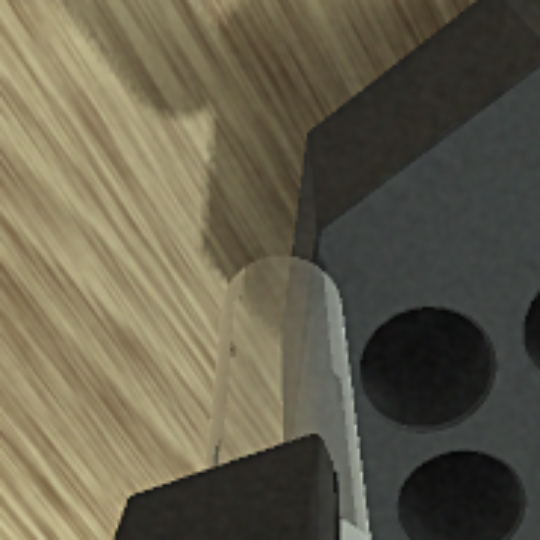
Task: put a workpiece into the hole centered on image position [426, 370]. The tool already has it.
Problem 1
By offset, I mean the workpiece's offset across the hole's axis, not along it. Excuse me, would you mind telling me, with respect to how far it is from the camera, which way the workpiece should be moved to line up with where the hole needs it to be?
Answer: Farther from the camera
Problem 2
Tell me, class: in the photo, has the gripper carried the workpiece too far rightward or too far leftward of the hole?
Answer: It has carried it too far leftward.
